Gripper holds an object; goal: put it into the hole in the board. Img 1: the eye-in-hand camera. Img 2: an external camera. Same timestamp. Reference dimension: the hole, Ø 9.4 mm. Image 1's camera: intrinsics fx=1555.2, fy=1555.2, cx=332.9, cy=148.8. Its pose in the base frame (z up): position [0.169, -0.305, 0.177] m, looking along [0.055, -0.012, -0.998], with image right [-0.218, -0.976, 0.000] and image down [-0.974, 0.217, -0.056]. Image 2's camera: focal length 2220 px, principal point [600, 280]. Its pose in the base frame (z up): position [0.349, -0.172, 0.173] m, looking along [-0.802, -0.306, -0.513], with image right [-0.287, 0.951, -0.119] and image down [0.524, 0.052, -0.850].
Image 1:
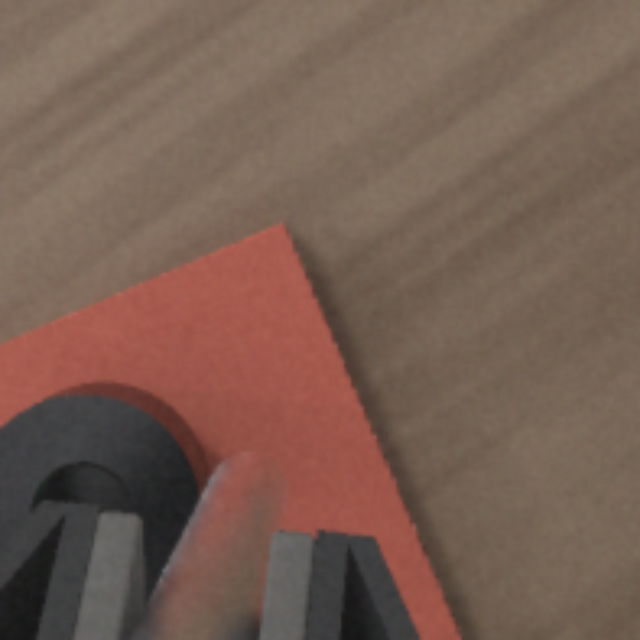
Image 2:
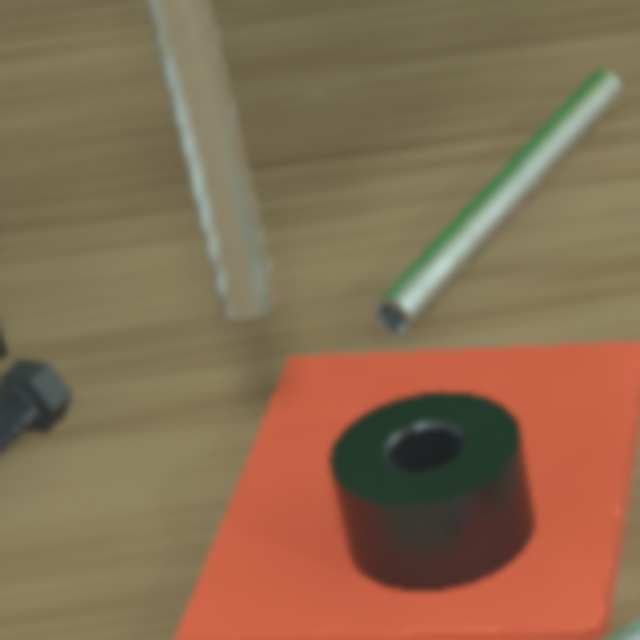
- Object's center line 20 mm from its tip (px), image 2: [215, 157]
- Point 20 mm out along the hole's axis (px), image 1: [45, 554]
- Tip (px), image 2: [249, 303]
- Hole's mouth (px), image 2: [425, 446]
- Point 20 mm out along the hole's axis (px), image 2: [398, 309]
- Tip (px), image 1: [248, 491]
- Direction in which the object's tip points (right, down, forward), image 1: [0.00, 0.06, 1.00]
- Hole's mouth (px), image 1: [82, 514]
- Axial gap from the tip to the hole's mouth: 20.5 mm

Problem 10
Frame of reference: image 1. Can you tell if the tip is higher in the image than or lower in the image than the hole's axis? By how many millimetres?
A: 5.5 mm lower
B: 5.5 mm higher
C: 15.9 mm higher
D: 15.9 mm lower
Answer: B

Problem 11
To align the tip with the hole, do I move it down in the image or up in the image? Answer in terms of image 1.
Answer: Down

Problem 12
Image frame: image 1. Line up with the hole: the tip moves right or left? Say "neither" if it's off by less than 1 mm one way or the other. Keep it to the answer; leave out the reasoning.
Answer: Left

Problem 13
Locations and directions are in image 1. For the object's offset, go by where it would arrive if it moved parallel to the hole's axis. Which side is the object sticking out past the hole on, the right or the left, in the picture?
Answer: right
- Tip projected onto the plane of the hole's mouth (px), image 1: [259, 458]
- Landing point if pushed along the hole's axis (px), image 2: [282, 442]
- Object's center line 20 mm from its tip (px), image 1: [234, 535]
